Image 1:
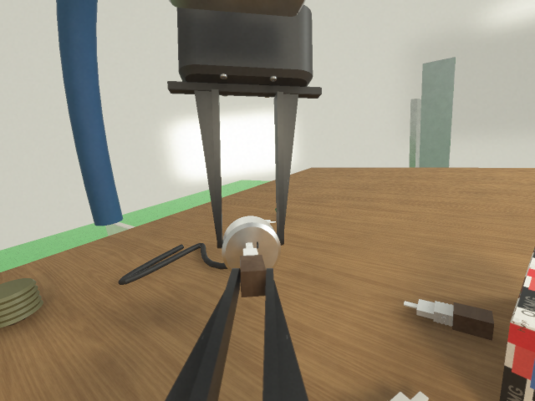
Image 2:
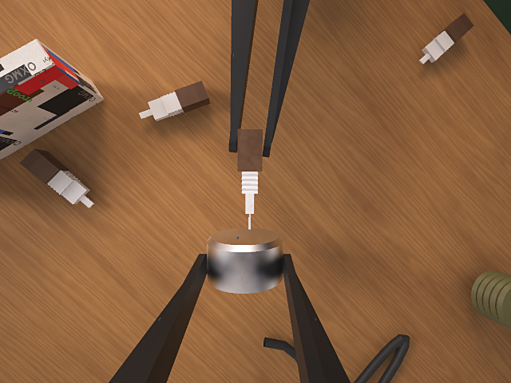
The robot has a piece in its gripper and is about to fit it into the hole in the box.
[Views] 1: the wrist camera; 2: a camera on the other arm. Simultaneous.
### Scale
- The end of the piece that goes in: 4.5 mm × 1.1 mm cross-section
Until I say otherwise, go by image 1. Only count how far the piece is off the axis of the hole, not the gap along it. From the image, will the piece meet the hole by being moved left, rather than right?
No
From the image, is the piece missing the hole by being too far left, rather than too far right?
Yes
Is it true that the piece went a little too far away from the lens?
No
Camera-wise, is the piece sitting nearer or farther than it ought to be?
nearer
